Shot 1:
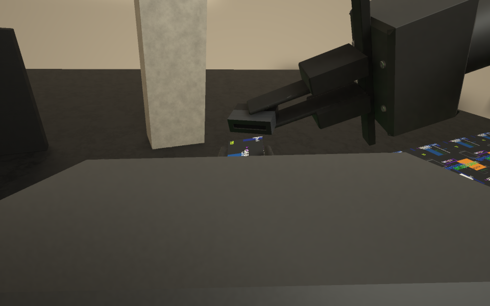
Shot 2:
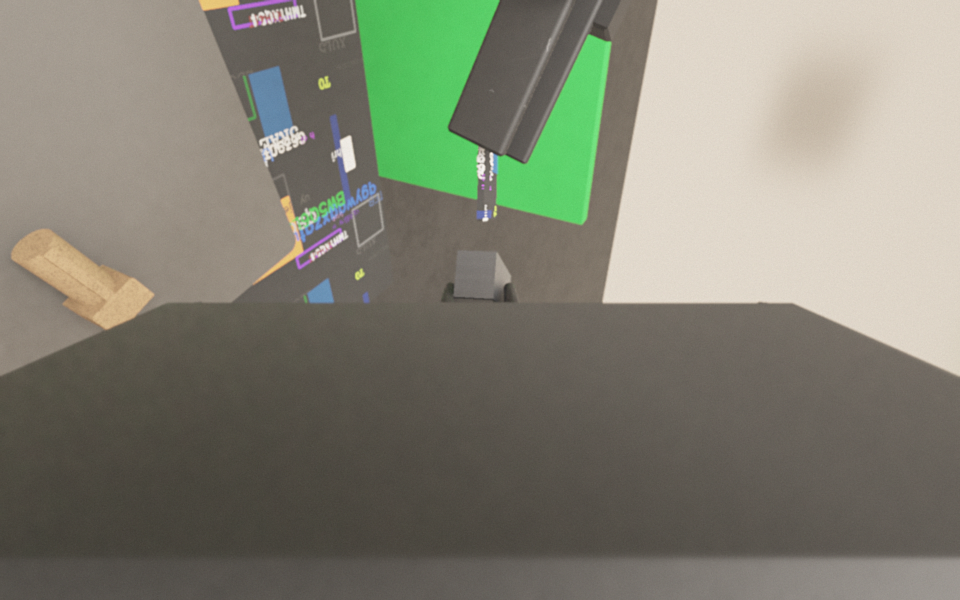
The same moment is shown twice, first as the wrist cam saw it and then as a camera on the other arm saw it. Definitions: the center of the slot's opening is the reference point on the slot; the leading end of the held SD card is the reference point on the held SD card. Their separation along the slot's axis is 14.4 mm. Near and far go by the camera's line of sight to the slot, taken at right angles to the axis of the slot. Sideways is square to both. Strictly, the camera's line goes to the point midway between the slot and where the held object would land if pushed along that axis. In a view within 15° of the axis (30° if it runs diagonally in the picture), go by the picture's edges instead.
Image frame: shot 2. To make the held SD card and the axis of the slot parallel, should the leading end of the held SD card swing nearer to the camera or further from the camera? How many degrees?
nearer, 19.4 deg
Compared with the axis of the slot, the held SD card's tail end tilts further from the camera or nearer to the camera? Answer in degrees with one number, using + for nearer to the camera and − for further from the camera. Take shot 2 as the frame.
19.4
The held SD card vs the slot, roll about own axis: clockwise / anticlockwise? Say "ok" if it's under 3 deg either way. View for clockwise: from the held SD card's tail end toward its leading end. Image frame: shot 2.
ok
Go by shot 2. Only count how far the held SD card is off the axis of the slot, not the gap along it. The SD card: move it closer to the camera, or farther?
Farther
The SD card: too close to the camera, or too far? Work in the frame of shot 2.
Too close
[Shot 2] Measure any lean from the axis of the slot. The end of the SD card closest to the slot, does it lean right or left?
It leans right.
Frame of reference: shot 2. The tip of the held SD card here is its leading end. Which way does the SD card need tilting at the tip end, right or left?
Left
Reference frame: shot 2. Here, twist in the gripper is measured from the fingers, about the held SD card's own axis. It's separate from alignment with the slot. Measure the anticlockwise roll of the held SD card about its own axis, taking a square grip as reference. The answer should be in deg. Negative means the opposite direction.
8.0
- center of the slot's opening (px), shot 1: (249, 127)
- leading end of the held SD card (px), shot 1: (245, 139)
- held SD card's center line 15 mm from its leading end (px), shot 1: (245, 153)
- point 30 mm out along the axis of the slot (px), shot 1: (235, 153)
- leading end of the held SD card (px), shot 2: (487, 219)
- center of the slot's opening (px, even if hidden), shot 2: (486, 264)
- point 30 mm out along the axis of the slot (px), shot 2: (493, 176)
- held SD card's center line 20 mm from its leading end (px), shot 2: (488, 156)
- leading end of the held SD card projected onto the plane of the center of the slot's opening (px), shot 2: (483, 263)
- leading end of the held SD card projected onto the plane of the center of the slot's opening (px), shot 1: (251, 128)
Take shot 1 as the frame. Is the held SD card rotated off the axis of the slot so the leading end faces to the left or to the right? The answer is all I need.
left
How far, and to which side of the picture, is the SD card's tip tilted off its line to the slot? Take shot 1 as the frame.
16.8° to the left
